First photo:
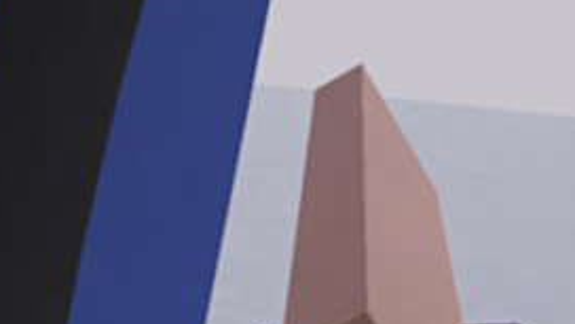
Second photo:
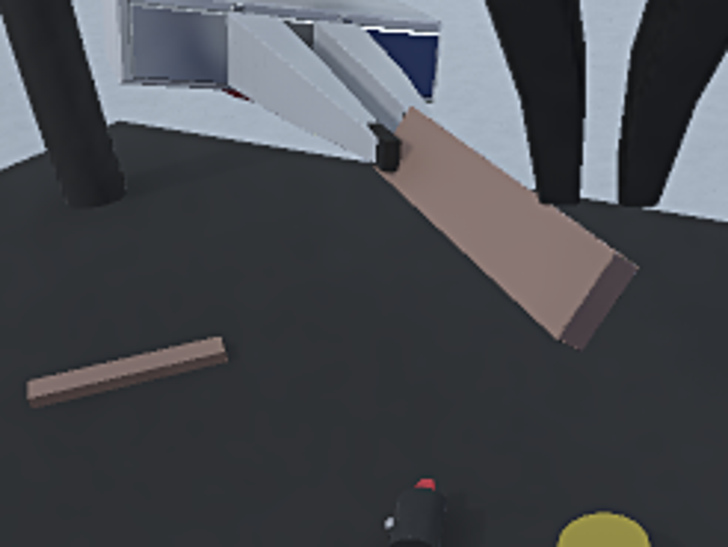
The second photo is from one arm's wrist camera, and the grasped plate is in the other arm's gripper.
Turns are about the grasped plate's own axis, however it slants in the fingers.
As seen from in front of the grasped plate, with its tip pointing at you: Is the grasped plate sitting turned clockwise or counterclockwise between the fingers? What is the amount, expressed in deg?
28° clockwise
